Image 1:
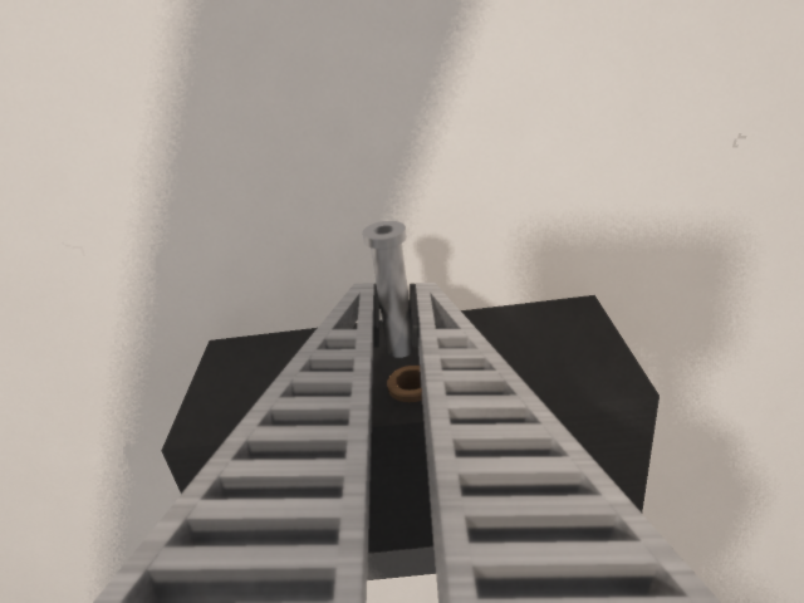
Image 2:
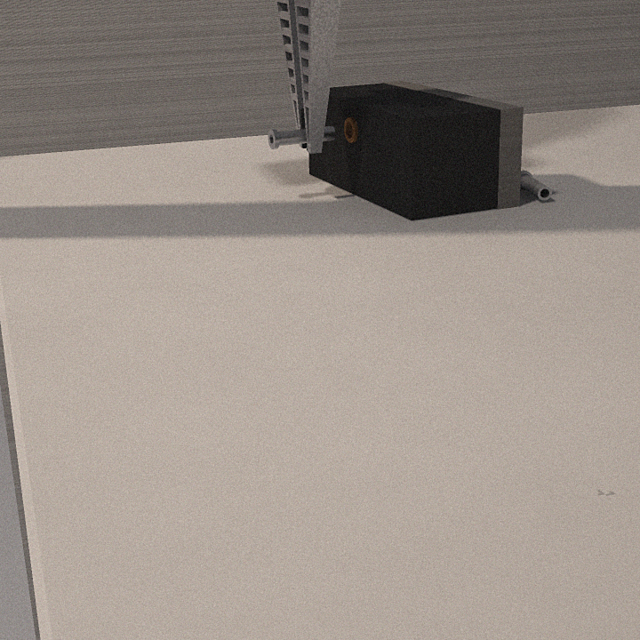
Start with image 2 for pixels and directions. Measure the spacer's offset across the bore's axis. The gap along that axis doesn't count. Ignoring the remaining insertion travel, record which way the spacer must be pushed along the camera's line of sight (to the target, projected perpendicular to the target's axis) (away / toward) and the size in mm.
Away, 1.3 mm

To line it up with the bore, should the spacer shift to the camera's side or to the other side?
the other side
